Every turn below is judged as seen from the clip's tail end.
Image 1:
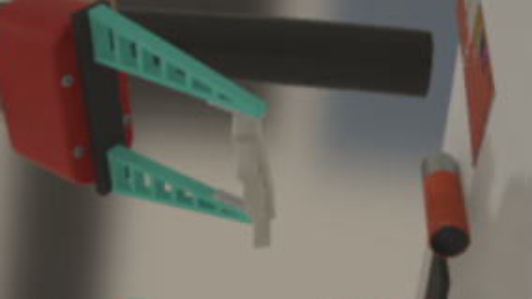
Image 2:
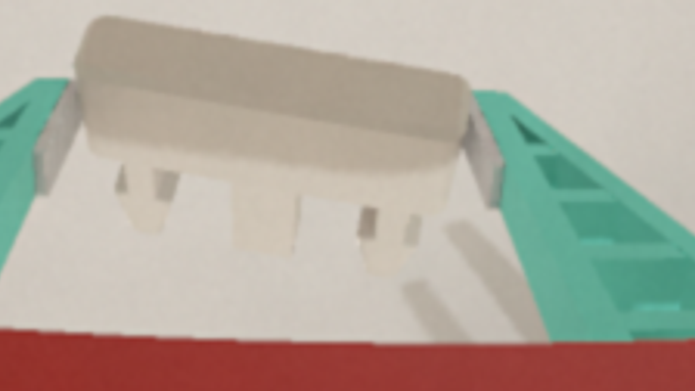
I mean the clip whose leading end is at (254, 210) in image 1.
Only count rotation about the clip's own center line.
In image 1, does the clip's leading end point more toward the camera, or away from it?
Toward

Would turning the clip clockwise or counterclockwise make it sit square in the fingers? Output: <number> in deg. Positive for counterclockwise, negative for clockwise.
10.1
